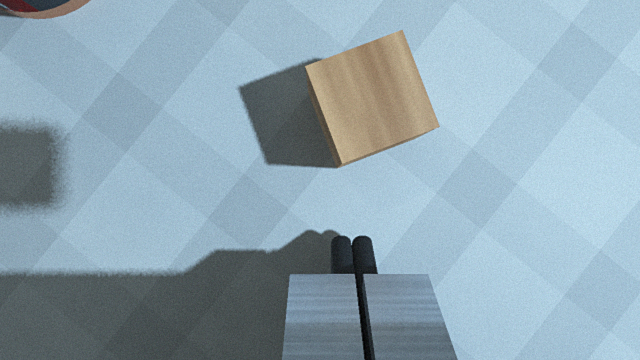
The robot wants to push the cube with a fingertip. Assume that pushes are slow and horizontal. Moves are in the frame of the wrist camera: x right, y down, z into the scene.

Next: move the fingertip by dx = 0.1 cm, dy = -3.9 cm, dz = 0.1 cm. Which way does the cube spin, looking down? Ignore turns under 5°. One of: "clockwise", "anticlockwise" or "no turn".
clockwise

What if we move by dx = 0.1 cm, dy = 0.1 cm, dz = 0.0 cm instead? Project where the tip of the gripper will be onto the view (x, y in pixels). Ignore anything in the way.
[352, 263]
